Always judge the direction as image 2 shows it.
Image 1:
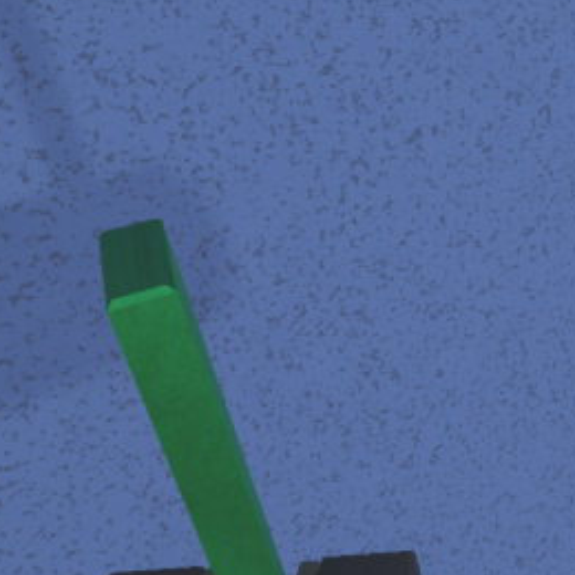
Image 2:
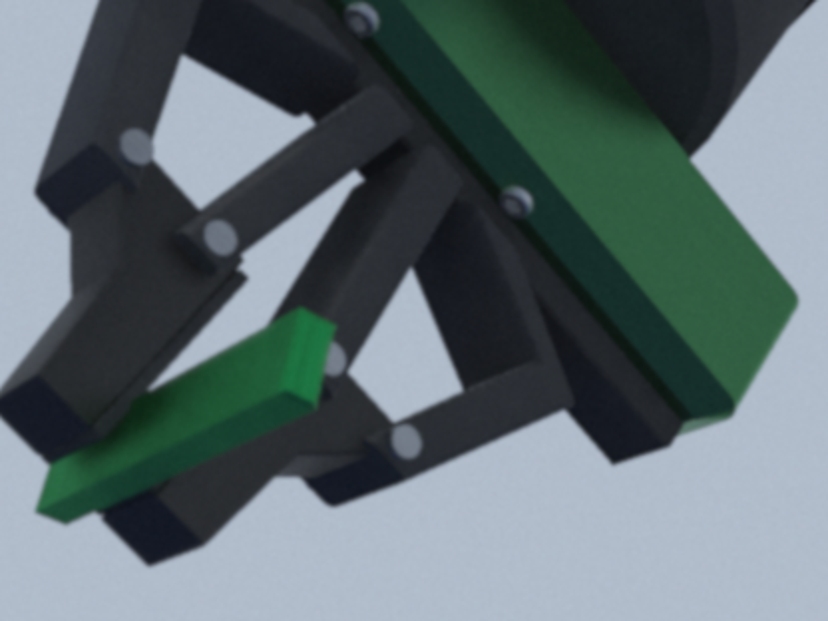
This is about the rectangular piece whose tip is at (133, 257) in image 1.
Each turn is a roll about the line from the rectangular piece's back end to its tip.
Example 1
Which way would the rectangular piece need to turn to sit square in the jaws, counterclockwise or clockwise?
Clockwise
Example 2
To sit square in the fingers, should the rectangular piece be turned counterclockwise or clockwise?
Clockwise
